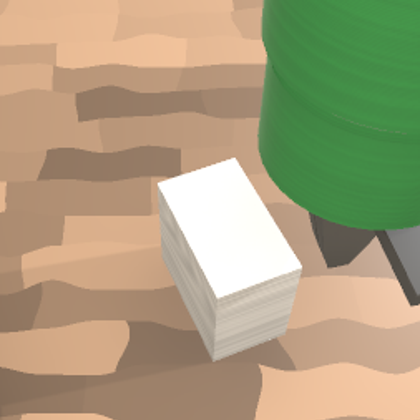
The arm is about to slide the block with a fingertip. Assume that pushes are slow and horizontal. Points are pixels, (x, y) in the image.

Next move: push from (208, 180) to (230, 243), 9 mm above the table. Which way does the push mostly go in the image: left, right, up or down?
down

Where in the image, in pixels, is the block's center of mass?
(223, 261)

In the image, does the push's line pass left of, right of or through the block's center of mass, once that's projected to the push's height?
Right of it

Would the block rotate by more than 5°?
Yes
